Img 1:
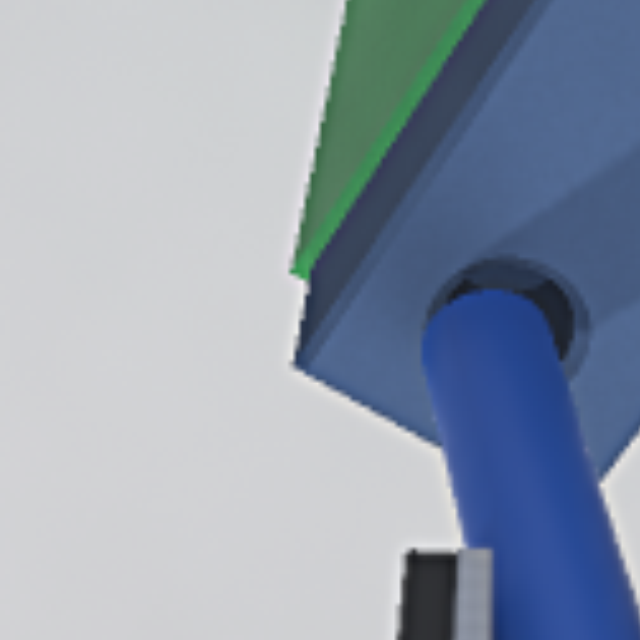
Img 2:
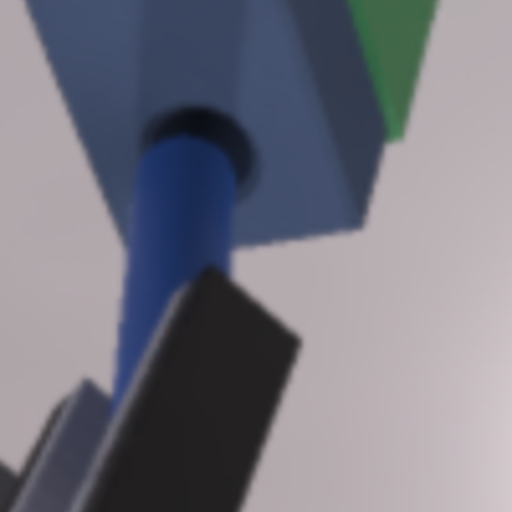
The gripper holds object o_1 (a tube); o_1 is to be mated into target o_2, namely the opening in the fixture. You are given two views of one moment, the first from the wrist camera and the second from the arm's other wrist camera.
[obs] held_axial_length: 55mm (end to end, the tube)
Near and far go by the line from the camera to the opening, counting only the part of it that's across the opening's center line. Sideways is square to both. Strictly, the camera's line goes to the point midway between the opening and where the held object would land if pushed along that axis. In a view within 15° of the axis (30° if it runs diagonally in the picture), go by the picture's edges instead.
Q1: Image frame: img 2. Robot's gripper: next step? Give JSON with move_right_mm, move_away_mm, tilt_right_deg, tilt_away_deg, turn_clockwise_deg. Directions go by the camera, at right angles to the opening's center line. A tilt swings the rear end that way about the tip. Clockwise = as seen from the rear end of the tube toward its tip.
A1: {"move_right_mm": 0.6, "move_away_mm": -1.5, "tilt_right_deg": -10, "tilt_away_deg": 6, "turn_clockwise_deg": 0}
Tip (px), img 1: x=486, y=346
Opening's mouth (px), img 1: x=507, y=332
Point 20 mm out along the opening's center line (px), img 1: x=507, y=465
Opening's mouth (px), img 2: x=200, y=158
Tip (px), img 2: x=184, y=180
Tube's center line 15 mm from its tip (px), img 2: x=178, y=269
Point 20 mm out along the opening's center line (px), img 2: x=150, y=282
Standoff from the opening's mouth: 2.3 mm
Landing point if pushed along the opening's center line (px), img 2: x=190, y=167
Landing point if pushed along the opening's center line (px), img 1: x=486, y=332
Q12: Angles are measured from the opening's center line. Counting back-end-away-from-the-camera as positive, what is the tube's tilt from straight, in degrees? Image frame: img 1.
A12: 6.9 degrees
